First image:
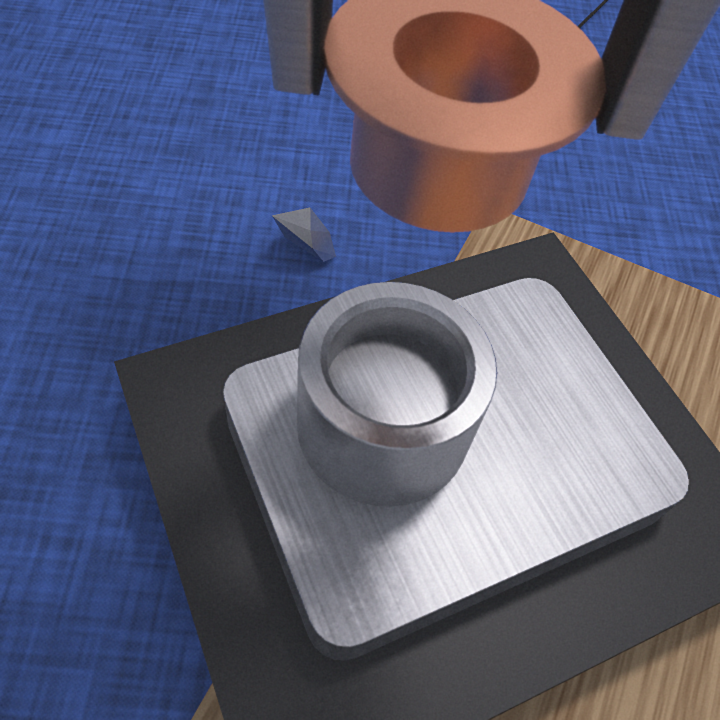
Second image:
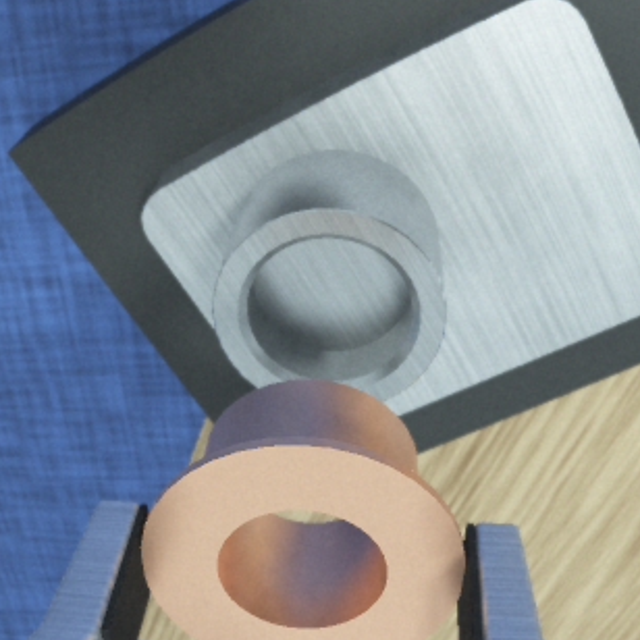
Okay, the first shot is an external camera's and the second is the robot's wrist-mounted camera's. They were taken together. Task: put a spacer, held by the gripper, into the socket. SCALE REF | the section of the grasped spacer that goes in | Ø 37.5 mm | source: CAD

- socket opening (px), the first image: x=398, y=358
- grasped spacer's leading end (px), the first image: x=439, y=164
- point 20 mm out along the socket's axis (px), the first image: x=408, y=315
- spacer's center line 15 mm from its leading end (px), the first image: x=454, y=104
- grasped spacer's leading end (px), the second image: x=310, y=467
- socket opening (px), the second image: x=328, y=317
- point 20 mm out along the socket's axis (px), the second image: x=324, y=363
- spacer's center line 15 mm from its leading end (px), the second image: x=305, y=526
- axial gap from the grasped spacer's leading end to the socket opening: 63 mm
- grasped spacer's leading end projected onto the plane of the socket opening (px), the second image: x=329, y=292
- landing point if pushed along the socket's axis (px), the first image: x=400, y=339

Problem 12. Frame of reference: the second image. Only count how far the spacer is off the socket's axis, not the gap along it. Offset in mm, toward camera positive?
7 mm

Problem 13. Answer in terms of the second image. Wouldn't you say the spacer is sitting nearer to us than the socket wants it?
Yes

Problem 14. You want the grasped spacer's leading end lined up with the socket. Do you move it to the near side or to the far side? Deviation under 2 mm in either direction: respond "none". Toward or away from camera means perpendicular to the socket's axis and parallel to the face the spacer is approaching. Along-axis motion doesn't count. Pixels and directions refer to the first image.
near side

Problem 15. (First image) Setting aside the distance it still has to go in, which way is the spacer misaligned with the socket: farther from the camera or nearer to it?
Farther
